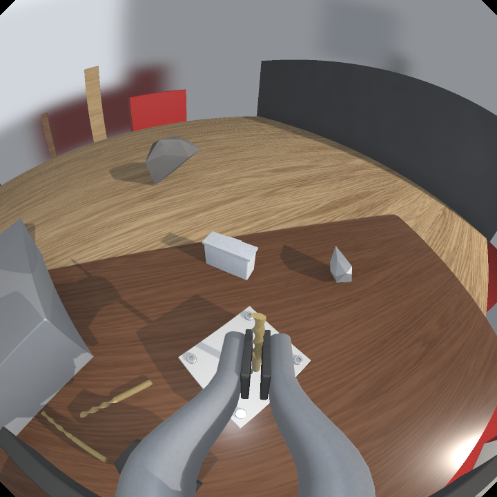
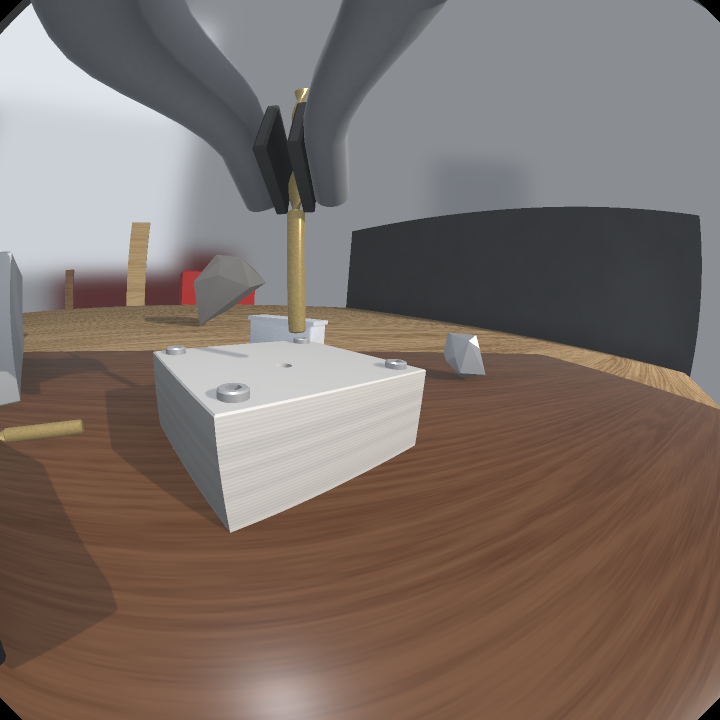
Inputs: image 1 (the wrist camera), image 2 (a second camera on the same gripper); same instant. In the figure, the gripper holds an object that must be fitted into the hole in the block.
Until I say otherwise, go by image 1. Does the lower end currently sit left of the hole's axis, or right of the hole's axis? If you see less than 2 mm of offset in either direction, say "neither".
right
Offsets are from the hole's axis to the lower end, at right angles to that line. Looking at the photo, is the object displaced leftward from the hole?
No
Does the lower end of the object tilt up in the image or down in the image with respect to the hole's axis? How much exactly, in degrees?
2 degrees up
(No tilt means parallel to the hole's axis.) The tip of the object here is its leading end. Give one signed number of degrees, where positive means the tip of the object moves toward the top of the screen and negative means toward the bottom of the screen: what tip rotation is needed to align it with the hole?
-2
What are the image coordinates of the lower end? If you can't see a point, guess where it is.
(256, 368)
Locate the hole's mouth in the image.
(248, 371)
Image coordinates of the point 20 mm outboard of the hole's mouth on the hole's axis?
(251, 361)
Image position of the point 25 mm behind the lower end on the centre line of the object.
(256, 354)
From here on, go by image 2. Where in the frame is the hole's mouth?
(283, 365)
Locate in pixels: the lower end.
(297, 332)
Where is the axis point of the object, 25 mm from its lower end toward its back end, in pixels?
(296, 217)
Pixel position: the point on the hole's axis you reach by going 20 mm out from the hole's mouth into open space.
(287, 275)
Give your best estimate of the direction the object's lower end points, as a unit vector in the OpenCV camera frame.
[0.00, 0.97, 0.24]
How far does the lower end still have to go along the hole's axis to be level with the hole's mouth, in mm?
7.7 mm
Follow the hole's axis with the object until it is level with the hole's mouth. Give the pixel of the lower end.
(295, 366)
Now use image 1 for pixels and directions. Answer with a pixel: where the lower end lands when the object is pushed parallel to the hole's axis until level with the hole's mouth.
(254, 372)
